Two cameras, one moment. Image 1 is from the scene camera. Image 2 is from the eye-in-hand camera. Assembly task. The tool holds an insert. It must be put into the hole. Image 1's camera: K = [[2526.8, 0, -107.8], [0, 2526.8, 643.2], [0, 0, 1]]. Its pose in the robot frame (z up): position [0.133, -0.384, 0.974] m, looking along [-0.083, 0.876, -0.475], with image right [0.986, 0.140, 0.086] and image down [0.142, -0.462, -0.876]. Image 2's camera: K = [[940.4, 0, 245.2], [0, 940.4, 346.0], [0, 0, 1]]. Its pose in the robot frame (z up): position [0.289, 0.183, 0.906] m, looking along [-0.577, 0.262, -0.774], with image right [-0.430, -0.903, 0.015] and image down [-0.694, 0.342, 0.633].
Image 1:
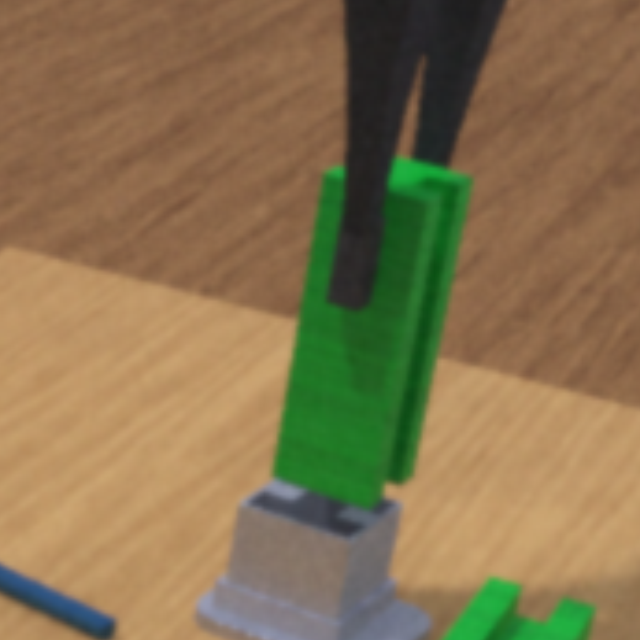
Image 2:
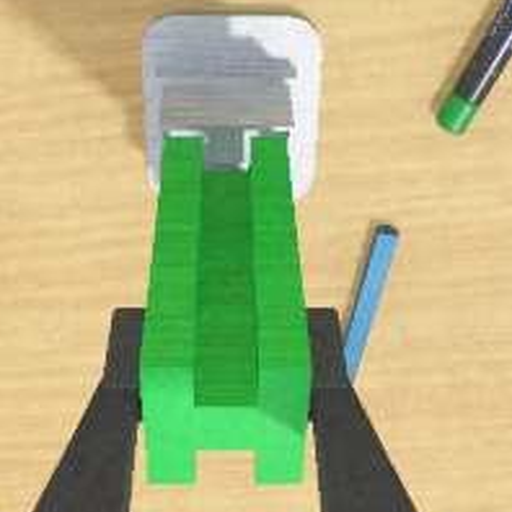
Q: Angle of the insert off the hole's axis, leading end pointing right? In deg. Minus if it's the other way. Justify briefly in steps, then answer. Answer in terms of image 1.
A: Leading end at (342, 477)
50 mm back along its center line: (376, 297)
If it were straight, that would be at (376, 297)
The difference has a component of 0.0 px left
At about 4.01 px/mm, that's 0.0 / 4.01 = 0.0 mm
Its back end leans asin(0.0 / 50) = 0° that way
So: 0
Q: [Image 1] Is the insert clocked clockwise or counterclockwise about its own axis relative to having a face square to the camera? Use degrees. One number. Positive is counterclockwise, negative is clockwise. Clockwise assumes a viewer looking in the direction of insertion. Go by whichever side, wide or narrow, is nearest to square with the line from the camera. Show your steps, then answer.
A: Across its leading end, its midline runs from (294, 461) to (391, 493)
Square to the camera, that would run from (289, 467) to (396, 486)
So it's rolled about 21° clockwise
So: -21
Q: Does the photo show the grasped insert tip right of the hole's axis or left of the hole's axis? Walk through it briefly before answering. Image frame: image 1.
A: Leading end at (342, 477), hole at (321, 503)
Gap along the axis ≈ 9.1 mm
Pushed straight in, it lands at (336, 508)
Its miss has a component of 15.7 px right
Scale that way ≈ 3.83 px/mm
Offset = 15.7 / 3.83 = 4.1 mm
So: Right
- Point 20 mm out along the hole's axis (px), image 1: (334, 433)
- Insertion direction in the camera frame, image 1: [-0.09, 0.88, 0.48]
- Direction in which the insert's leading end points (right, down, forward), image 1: [-0.09, 0.88, 0.48]
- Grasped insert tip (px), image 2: (225, 189)
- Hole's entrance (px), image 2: (226, 186)
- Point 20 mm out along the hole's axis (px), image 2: (226, 229)
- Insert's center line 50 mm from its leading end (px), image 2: (225, 316)
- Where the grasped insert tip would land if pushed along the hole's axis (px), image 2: (225, 170)
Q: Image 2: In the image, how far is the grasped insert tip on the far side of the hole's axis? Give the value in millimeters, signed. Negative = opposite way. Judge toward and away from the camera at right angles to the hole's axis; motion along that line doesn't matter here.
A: -4.4
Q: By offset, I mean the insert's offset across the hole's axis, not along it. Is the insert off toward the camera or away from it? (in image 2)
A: toward
